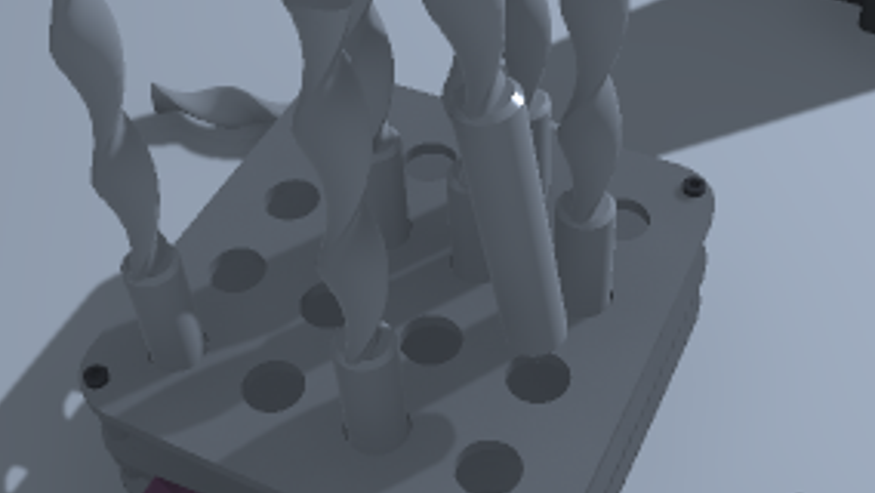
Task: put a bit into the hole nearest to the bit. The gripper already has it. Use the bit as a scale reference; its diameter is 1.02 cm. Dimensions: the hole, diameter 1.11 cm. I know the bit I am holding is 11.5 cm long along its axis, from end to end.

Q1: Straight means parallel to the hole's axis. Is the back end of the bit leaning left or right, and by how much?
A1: Left, 8°

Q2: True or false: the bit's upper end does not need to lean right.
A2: false
